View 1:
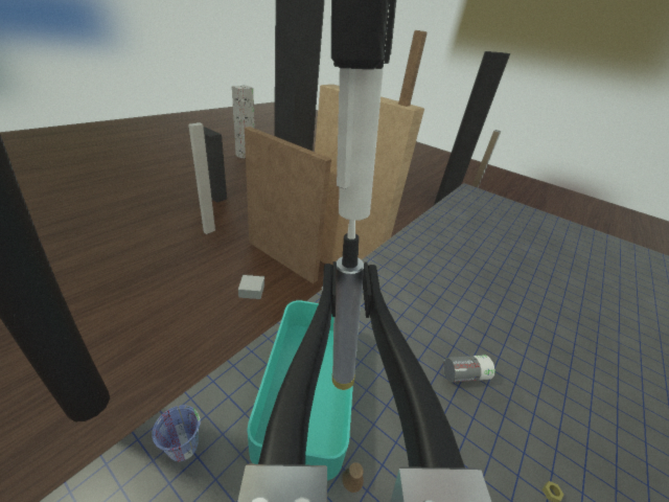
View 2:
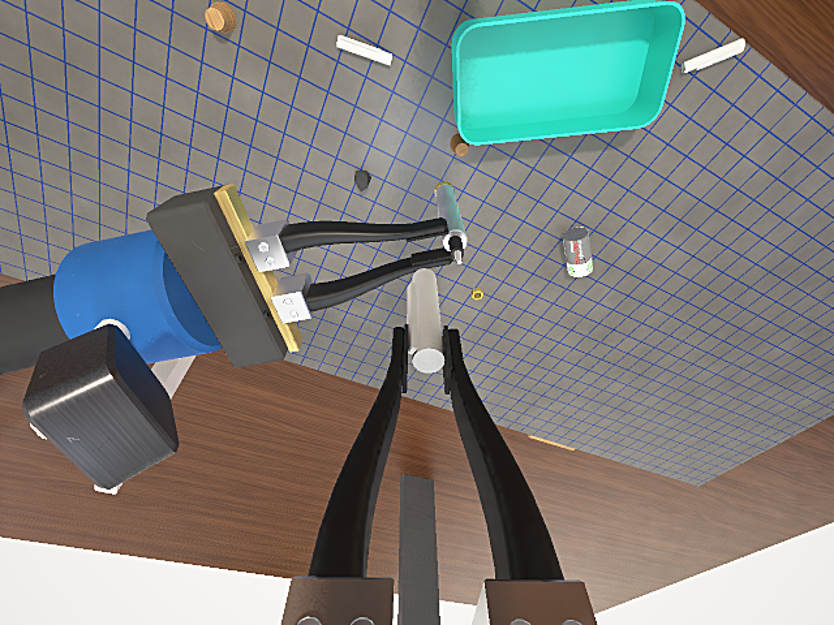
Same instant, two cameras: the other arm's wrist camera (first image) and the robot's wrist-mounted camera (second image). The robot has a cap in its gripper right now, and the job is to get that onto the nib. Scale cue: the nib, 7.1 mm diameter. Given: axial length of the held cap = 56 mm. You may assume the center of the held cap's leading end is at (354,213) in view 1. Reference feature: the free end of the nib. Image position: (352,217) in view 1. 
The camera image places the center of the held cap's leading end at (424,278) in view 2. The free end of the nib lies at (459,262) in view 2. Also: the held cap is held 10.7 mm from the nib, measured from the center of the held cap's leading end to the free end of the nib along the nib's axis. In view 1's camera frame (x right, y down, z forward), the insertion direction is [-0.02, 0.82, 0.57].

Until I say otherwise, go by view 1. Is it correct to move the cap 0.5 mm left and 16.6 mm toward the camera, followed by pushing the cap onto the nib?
Not yet. That move goes the wrong way. Move the cap 0.5 mm left and 16.6 mm away from the camera. Then guide it straight on.
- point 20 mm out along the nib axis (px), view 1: (355,168)
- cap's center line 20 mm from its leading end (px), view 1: (357,153)
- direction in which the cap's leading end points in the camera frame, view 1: [-0.02, 0.82, 0.57]
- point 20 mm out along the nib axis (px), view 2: (464,283)
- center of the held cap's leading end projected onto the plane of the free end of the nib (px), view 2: (423,267)
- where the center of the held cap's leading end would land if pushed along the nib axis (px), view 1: (352,239)

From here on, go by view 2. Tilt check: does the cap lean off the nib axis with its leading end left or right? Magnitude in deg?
left, 0.2°

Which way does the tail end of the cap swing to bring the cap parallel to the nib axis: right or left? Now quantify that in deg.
left, 0.2°

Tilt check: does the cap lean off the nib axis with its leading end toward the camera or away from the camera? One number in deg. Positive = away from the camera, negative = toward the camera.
0.0
